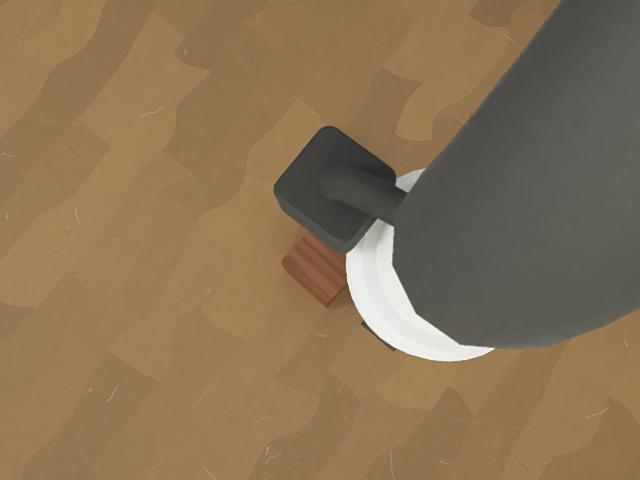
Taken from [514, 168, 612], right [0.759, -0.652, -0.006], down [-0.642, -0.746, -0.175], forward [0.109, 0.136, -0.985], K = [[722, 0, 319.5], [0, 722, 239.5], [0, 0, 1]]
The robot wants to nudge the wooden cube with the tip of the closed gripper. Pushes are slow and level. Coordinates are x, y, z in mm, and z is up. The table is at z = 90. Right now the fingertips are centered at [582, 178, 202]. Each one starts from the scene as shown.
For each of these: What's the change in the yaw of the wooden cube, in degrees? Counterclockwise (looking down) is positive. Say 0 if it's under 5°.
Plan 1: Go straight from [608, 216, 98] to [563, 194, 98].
-59
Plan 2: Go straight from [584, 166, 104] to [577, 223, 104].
30
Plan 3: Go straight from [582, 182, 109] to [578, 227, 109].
38
